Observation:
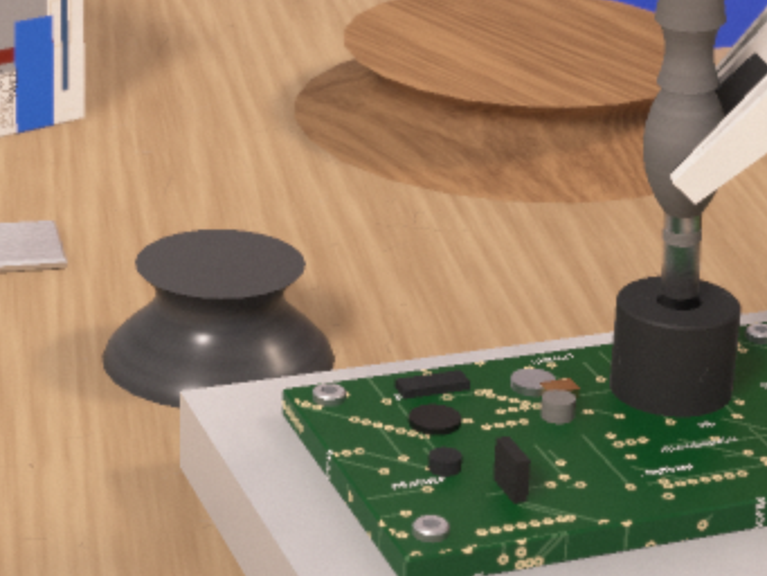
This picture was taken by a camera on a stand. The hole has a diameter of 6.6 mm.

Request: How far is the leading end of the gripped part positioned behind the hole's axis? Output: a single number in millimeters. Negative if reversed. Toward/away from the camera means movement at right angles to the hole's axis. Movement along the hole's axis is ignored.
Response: -0.1

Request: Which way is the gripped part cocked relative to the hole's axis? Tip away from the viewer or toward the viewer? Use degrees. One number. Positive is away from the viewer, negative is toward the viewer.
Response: 4.3

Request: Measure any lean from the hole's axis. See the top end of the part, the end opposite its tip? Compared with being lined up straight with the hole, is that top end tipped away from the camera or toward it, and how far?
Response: Toward the camera, 4.3 degrees.

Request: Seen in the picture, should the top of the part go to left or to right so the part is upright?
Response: right

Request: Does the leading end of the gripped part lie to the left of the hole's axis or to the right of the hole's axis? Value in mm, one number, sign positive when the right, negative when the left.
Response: 0.0

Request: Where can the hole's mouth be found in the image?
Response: (679, 300)

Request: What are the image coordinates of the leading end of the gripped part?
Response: (680, 291)

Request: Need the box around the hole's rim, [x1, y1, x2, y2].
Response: [657, 291, 700, 309]

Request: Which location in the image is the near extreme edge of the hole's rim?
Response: (678, 309)

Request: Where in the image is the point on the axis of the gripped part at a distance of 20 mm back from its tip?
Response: (684, 172)

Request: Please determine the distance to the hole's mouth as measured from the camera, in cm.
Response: 36.1 cm

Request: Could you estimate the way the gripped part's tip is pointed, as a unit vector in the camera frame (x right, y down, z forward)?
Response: [0.01, 0.90, 0.44]

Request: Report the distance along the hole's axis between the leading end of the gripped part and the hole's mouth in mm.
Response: 1.6 mm

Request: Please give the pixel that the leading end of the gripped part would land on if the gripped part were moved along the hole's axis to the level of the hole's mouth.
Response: (679, 300)
